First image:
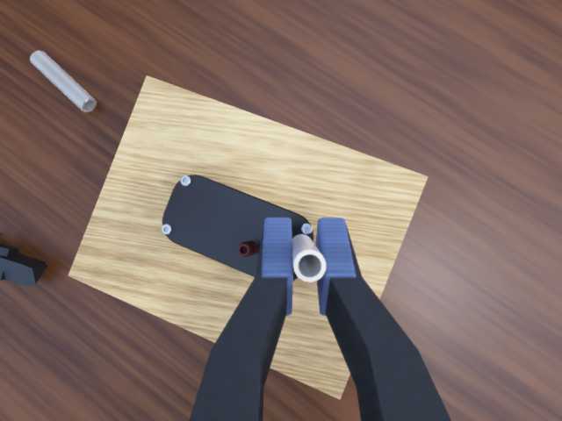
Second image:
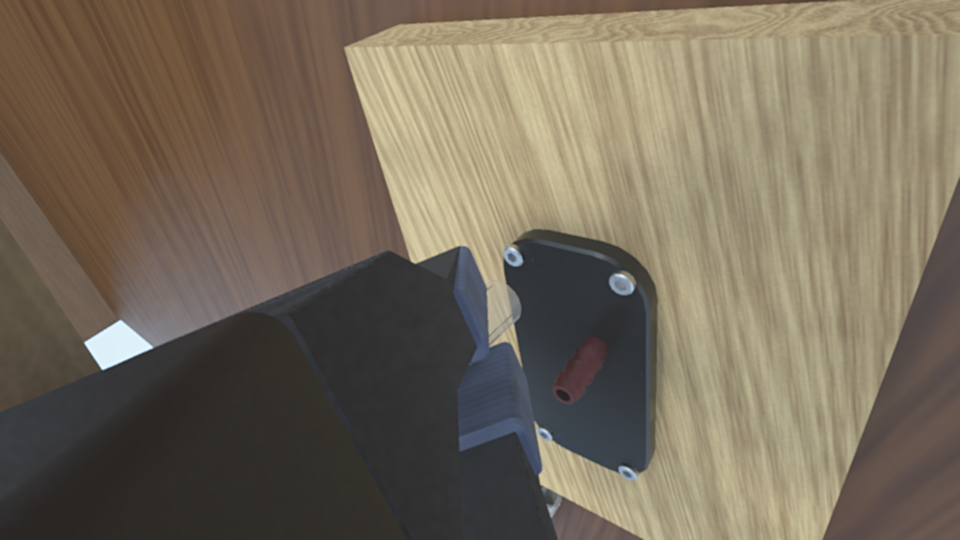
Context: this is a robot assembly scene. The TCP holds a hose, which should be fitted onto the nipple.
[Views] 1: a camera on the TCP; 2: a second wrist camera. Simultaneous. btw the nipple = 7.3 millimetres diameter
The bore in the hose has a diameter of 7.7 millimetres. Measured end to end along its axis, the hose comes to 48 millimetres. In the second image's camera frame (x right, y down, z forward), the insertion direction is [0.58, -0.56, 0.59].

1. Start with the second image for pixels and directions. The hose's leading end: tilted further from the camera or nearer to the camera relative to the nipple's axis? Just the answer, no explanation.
Further
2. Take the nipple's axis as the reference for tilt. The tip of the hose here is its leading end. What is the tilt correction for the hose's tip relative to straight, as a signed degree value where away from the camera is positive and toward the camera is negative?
-8.1°
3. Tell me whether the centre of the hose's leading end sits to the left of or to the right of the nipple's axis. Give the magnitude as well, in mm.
Left, 23 mm
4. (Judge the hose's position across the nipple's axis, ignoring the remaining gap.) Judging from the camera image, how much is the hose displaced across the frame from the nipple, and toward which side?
23 mm toward the left
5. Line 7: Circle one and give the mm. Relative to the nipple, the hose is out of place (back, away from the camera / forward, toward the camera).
Forward, toward the camera, 14 mm
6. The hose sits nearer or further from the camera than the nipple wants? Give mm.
Nearer, 14 mm.
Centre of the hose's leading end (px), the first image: (301, 245)
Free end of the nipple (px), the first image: (243, 249)
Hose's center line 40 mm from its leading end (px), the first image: (308, 261)
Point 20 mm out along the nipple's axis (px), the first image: (232, 253)
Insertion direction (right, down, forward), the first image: [0.12, 0.04, 0.99]
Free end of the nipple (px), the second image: (563, 395)
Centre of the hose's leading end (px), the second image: (500, 301)
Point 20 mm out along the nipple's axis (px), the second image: (515, 463)
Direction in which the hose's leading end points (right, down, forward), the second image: [0.57, -0.44, 0.69]
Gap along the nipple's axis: 1 mm
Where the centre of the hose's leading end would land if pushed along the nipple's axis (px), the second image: (502, 298)
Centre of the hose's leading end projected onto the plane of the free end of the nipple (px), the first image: (301, 245)
